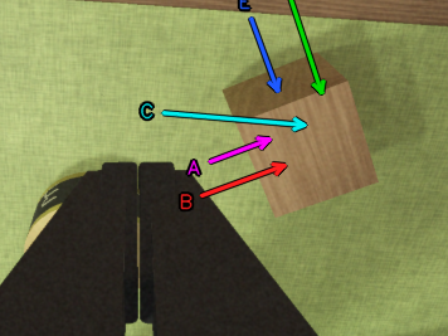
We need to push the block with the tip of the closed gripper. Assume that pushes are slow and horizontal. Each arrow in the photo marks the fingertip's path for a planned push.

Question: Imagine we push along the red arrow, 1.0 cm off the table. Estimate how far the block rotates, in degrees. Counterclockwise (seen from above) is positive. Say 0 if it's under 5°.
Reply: 35

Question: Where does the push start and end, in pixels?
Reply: From (201, 195) to (284, 165)
